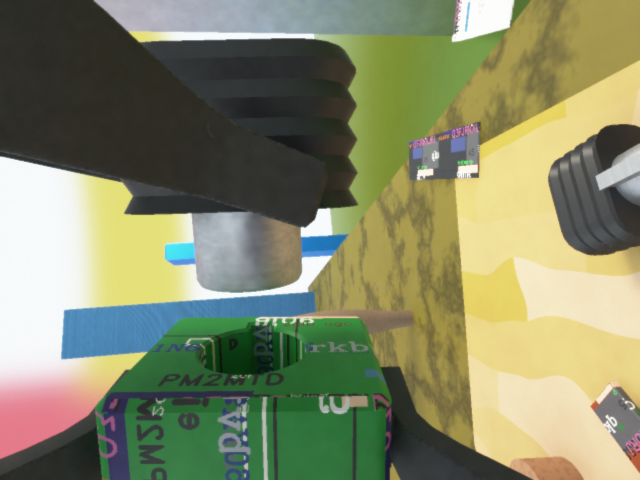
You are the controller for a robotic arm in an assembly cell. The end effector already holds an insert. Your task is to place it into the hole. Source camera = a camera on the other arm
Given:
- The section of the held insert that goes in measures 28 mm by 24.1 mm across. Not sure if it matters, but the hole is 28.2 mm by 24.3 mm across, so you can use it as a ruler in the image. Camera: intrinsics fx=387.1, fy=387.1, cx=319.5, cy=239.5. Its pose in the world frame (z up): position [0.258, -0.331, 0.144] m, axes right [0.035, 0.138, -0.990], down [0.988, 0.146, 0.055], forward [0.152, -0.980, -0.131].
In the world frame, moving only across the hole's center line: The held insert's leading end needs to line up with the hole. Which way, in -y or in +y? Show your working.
Move right ≈ 0.0 mm, along [0.03, -0.04, -1.00]
Move away from the camera ≈ -2.6 mm, along [0.00, -1.00, 0.04]
y: 0.0 × -0.04 + -2.6 × -1.0 = 2.6 mm
Final answer: +y
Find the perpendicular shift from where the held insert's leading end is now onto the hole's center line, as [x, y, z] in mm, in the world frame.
[0.0, 2.6, -0.1]
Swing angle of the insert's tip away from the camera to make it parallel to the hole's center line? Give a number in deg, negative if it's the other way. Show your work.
If it were straight, the insert would be seen about 76° from end-on
It's seen about 76° from end-on
Its tail end leans 76 - 76 = 0°
Final answer: 0
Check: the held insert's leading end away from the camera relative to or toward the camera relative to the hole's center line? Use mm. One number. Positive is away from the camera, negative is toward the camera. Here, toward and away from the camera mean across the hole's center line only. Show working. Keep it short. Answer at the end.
Tip at (251, 278), hole at (253, 347)
Gap along the axis ≈ 15.8 mm
Pushed straight in, it lands at (253, 343)
Its miss has a component of 4.5 px away from the camera
Scale that way ≈ 1.74 px/mm
Offset = 4.5 / 1.74 = 2.6 mm
Final answer: 2.6
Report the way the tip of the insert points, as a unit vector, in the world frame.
[1.00, 0.00, 0.00]
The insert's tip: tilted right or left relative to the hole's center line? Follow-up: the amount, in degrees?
Right, 1 deg
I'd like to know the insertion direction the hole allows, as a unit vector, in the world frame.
[1.00, 0.00, 0.03]
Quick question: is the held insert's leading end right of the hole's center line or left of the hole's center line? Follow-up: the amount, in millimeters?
0.0 mm
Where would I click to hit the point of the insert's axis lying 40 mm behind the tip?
(240, 100)
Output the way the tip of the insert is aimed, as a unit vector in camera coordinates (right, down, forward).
[0.03, 0.99, 0.15]
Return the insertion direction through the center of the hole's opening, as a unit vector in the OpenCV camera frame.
[0.01, 0.99, 0.15]
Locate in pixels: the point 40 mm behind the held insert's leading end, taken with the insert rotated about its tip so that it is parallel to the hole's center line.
(245, 100)
